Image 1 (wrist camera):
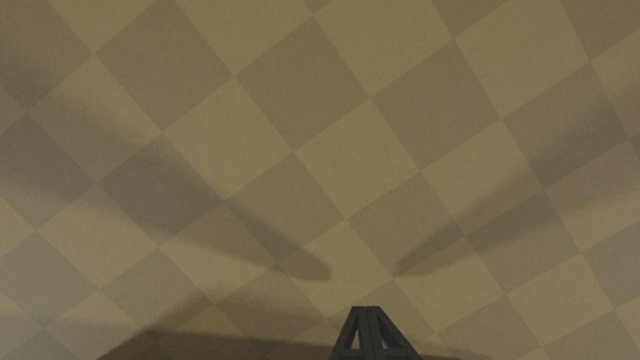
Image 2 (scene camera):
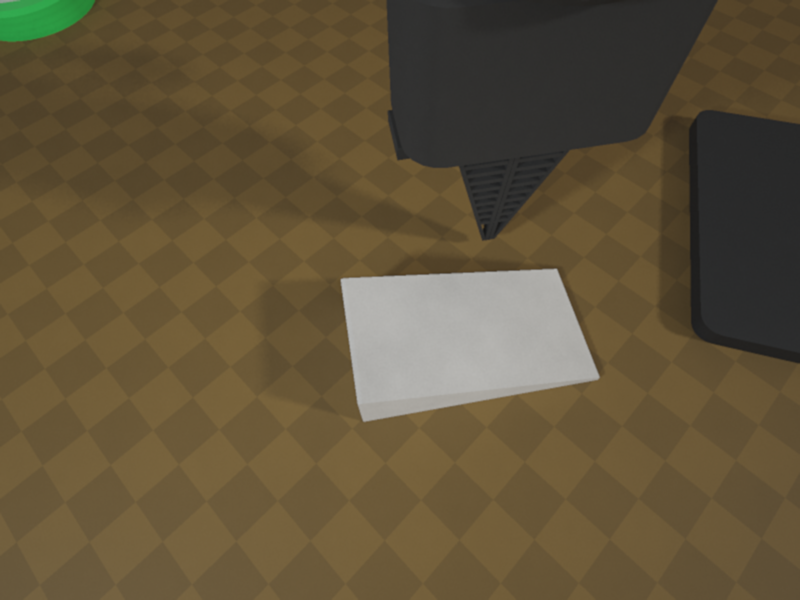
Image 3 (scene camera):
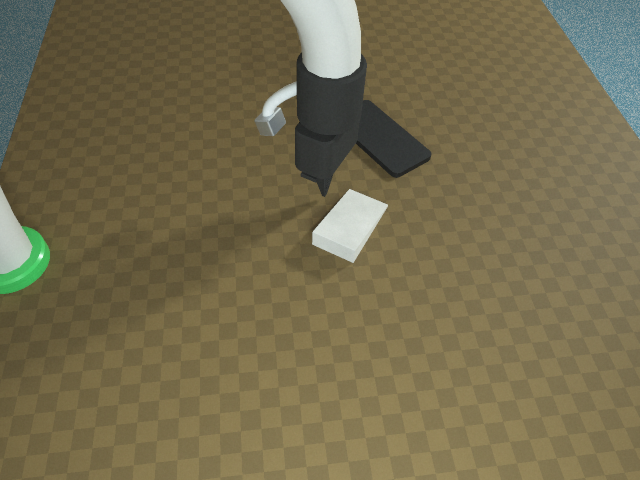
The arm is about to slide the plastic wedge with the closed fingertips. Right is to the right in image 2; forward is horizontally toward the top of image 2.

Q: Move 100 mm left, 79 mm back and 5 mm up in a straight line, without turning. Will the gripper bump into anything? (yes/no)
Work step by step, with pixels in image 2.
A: Path of the gripper's tip: [487, 236] to [277, 378]
Height above the table: 7 mm to 12 mm
After 43 mm, a finger hits the plastic wedge at [413, 275].
Answer: yes
